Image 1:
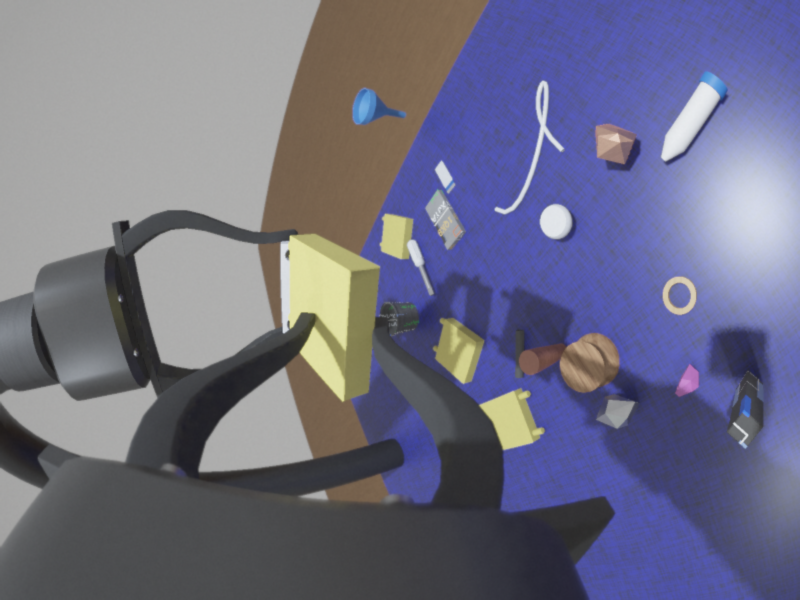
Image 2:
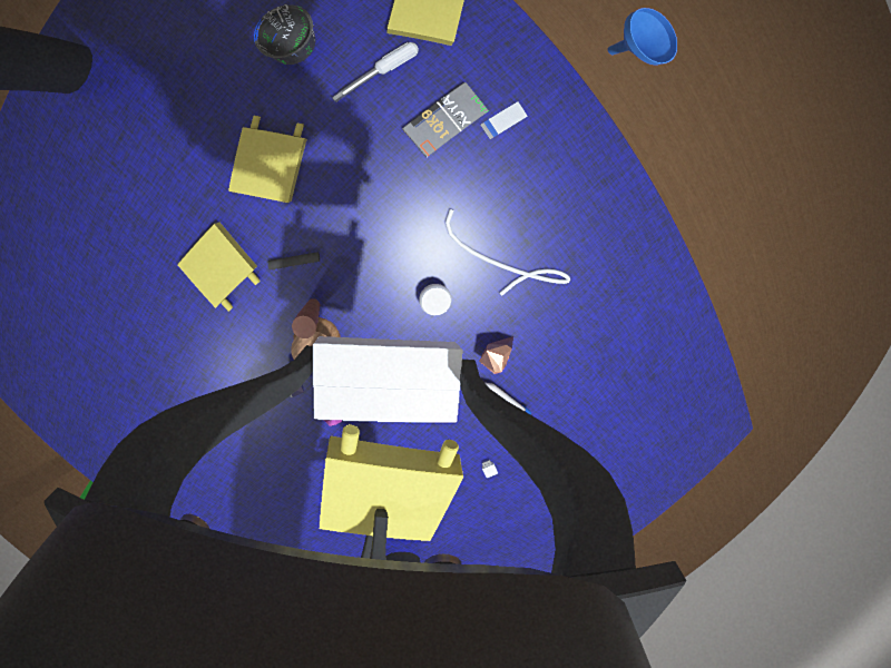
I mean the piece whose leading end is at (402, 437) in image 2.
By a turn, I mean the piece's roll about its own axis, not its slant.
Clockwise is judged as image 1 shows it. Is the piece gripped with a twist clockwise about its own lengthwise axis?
Yes
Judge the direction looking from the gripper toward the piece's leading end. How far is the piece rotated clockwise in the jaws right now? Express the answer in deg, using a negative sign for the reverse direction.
2
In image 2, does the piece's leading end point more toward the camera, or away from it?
Toward
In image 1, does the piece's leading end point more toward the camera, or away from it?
Away
